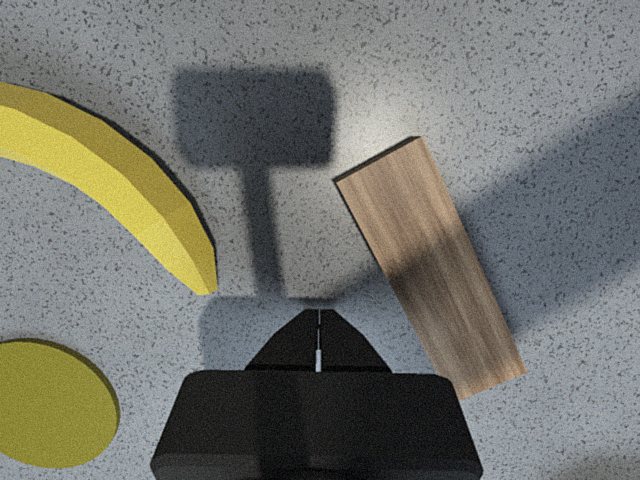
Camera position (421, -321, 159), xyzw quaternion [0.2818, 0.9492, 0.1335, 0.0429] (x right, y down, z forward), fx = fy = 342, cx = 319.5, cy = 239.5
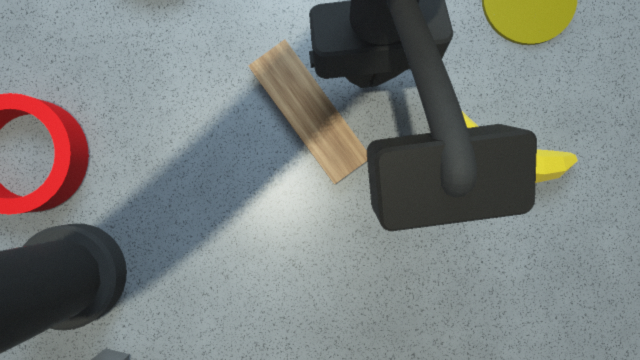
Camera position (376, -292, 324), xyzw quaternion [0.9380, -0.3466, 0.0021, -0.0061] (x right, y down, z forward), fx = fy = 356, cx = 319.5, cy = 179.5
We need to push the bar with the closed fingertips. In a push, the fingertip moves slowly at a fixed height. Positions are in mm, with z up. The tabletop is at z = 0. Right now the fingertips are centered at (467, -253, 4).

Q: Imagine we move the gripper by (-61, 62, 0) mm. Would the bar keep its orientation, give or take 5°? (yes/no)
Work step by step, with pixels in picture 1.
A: The push goes from (319, 312) to (483, 344).
In picture 1, it goes mostly right.
The center of mass is at (435, 279).
The push's line passes below the center of mass.
Pushing right, below the center of mass, turns it counterclockwise.
Answer: no

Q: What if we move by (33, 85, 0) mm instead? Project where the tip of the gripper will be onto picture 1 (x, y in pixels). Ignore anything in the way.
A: (352, 451)

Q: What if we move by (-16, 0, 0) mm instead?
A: (346, 296)
